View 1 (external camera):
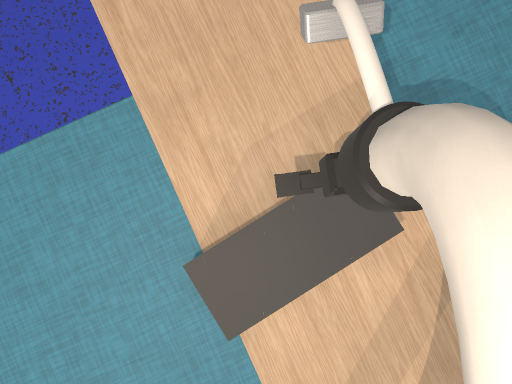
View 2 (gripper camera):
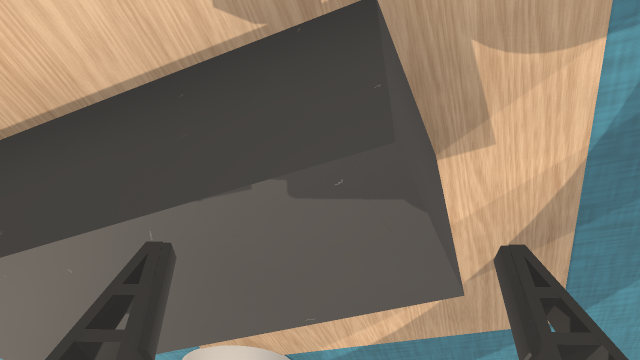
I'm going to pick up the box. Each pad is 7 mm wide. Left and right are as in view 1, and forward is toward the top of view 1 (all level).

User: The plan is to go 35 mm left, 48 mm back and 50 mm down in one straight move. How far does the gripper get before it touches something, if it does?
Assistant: About 24 mm
